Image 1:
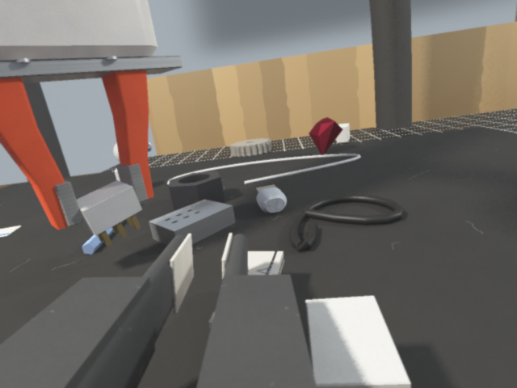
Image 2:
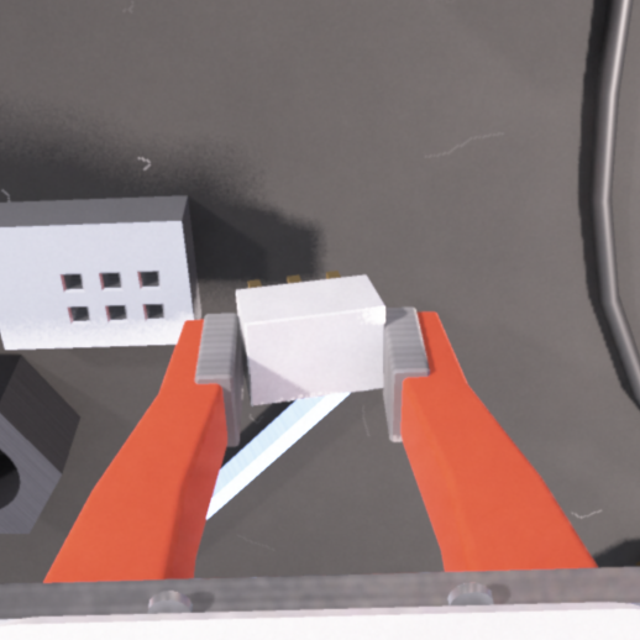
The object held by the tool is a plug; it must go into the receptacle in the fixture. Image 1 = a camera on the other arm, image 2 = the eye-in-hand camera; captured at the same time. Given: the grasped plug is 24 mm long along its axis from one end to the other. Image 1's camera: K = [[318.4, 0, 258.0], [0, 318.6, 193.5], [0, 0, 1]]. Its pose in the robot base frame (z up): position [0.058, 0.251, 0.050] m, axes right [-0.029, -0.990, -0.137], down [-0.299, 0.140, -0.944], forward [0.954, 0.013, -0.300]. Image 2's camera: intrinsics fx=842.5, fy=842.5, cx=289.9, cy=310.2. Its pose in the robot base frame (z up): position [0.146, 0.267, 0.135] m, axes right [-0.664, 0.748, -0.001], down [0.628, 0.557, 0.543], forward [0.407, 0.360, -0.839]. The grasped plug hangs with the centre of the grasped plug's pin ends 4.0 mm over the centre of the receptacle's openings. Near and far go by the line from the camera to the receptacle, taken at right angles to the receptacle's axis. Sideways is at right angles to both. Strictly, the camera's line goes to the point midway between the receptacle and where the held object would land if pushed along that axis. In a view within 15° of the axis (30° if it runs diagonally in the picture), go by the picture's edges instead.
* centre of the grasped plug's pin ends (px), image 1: (120, 233)
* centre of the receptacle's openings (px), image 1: (182, 215)
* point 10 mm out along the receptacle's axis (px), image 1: (178, 200)
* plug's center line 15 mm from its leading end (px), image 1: (109, 210)
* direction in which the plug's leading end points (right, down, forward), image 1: [0.18, 0.86, 0.47]
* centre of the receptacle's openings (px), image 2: (114, 298)
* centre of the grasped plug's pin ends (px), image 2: (294, 298)
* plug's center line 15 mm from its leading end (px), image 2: (307, 333)
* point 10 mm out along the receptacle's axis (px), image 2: (105, 324)
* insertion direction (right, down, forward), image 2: [0.00, -0.54, 0.84]
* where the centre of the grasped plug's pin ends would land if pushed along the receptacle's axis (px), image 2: (294, 288)
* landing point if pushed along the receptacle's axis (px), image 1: (122, 240)
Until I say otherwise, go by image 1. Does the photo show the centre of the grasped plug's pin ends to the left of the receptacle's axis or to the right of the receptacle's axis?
left
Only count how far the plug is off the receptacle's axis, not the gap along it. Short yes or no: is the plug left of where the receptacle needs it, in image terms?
Yes
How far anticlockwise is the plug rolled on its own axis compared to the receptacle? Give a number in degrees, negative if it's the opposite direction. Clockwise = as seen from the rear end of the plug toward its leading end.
0.0
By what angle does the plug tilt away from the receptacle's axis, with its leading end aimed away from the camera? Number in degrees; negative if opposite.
+9.2
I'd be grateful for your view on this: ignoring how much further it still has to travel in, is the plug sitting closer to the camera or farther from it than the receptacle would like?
closer
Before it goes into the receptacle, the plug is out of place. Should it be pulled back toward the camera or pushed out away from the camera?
Pushed out
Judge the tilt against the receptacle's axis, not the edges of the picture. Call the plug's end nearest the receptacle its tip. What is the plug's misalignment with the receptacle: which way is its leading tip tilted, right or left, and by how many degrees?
Right, 6.7 degrees
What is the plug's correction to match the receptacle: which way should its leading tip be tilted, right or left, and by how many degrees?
Left, 6.7 degrees
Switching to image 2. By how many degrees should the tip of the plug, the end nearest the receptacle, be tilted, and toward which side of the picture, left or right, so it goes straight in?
8.2° to the right
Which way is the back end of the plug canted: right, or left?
It's canted right.
